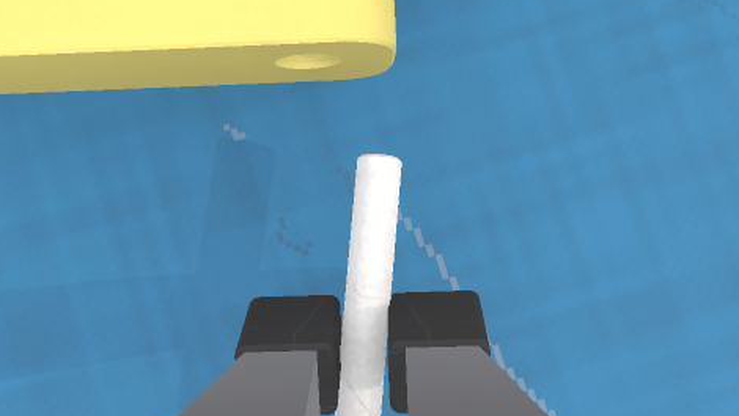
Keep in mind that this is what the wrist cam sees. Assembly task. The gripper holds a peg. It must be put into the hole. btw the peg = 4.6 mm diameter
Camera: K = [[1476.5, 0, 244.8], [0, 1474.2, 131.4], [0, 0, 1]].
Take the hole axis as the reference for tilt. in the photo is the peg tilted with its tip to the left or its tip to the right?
right
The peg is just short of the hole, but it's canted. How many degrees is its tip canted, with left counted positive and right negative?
-8°
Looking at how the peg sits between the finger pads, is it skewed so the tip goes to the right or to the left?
Right
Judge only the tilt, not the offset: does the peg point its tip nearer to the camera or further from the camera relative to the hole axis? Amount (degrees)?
3° further
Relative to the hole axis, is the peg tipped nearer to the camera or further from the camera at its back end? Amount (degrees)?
3° nearer
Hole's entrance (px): (308, 61)
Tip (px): (379, 157)
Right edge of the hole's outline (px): (336, 60)
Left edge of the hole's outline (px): (279, 63)
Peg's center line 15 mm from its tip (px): (367, 300)
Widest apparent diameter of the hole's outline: 57 px
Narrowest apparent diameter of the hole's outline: 12 px
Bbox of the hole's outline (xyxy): [279, 55, 336, 67]
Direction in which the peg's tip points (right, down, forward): [0.10, -0.97, 0.20]
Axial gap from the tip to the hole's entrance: 10.8 mm
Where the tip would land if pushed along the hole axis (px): (374, 57)
